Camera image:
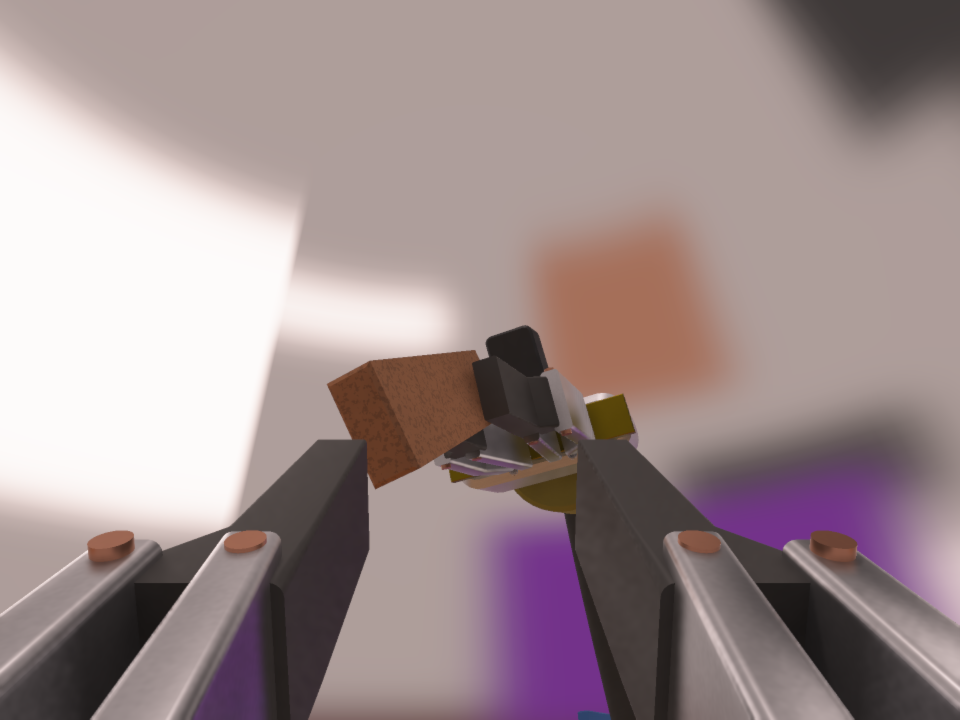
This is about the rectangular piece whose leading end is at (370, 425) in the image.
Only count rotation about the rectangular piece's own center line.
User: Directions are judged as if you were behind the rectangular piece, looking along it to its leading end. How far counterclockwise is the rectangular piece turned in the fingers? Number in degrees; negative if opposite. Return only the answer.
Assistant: -9
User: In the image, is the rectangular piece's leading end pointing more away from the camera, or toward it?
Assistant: toward
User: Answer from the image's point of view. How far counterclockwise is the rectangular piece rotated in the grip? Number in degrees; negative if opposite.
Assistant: 9
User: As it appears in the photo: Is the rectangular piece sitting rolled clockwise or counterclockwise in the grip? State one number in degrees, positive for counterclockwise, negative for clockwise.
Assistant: 9
